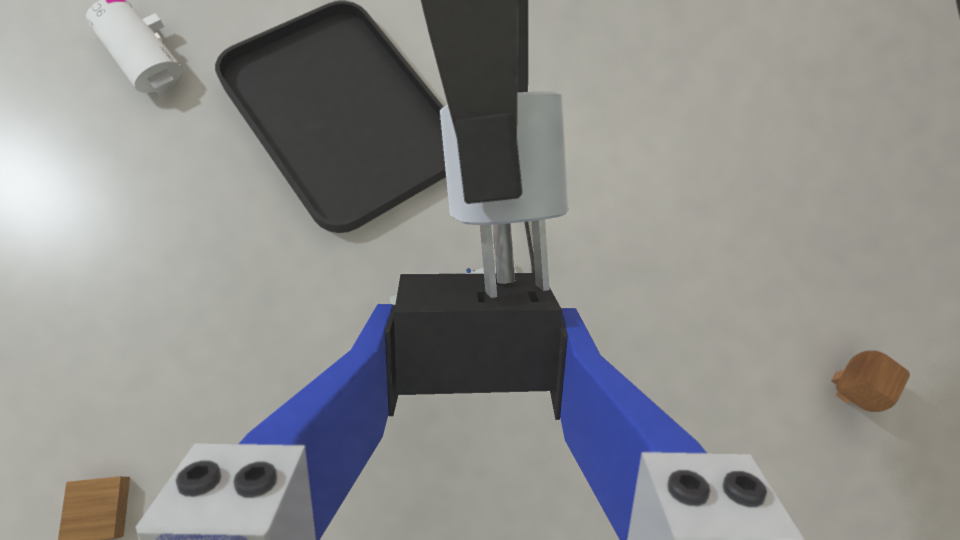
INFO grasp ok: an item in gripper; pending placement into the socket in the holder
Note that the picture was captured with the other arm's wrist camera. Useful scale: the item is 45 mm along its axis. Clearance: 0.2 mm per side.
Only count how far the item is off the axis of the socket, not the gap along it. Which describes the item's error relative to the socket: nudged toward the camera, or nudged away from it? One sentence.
It's nudged toward the camera.
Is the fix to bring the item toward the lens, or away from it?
Away from the lens, 2.2 mm.
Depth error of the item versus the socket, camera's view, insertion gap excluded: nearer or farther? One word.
nearer
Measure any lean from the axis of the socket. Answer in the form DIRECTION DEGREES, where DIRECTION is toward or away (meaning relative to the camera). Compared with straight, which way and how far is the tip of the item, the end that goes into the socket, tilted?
toward 7
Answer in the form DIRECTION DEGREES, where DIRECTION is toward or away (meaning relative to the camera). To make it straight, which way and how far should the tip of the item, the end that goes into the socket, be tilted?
away 7
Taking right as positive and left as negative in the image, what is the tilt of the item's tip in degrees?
6°
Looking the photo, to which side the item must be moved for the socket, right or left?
Left
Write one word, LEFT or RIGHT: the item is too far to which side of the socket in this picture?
RIGHT
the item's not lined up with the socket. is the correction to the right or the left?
to the left
